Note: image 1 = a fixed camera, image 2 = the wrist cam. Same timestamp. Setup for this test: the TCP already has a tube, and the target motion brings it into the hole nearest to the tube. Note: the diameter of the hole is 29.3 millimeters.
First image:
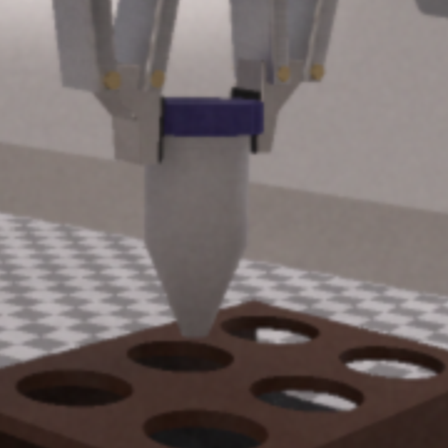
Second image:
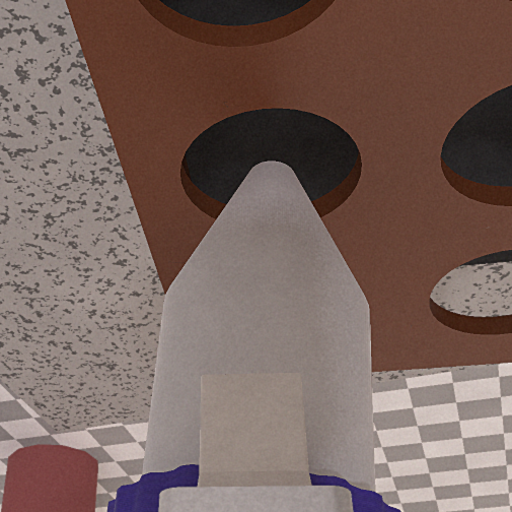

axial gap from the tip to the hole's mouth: 5.1 mm
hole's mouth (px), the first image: (180, 355)
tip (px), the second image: (271, 176)
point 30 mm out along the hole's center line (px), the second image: (278, 331)
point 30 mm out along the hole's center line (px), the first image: (187, 247)
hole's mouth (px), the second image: (270, 173)
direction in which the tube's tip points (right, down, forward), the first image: [-0.01, 0.99, 0.12]
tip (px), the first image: (194, 334)
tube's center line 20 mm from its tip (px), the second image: (266, 282)
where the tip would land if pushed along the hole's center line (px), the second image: (270, 152)

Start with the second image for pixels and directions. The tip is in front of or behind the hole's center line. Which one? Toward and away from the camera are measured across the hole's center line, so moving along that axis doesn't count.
in front

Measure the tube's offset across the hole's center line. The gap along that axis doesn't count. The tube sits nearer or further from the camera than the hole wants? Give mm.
Nearer, 5.1 mm.
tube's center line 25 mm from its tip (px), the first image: (195, 244)

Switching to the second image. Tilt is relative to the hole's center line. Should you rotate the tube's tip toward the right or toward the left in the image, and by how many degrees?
Toward the left, 4°

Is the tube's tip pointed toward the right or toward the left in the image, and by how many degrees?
Toward the right, 4°
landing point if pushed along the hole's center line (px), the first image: (193, 352)

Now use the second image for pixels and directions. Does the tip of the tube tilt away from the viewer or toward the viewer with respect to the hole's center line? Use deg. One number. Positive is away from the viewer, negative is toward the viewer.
1
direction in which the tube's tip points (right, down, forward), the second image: [0.10, -0.81, 0.58]

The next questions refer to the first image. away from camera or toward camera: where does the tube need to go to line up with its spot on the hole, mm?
toward camera, 3.7 mm

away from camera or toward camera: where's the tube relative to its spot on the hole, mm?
away from camera, 3.7 mm
